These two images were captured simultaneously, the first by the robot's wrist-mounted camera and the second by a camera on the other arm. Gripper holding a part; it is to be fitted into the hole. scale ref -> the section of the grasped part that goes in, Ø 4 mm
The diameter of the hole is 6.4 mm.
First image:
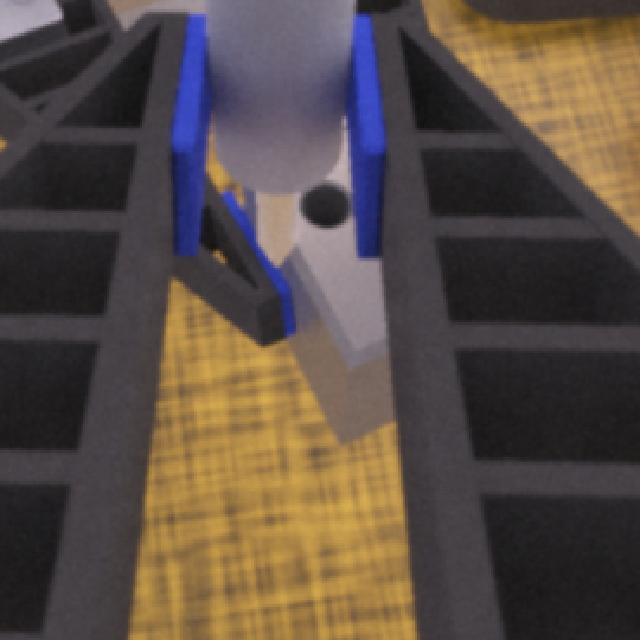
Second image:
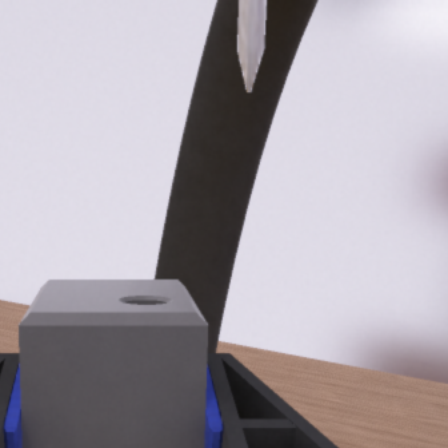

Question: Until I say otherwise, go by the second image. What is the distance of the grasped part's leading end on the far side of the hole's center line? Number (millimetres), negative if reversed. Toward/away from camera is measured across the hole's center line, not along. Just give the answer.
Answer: +20
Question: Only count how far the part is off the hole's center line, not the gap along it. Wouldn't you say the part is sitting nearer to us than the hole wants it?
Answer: No
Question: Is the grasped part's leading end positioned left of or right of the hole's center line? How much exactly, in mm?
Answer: Right, 14 mm
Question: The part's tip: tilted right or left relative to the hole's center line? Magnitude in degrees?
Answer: 0°
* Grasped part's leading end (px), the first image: (276,264)
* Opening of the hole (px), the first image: (326,204)
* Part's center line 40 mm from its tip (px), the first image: (279,31)
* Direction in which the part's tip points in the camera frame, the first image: [0.02, 0.61, 0.79]
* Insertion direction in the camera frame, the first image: [0.02, 0.61, 0.79]
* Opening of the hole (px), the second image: (145,300)
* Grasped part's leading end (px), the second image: (248,92)
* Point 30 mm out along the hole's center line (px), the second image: (147,67)
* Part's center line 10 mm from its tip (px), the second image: (251,20)
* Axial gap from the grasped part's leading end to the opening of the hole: 29 mm
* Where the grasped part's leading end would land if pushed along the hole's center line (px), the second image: (240,280)
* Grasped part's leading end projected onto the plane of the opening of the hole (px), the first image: (275,375)
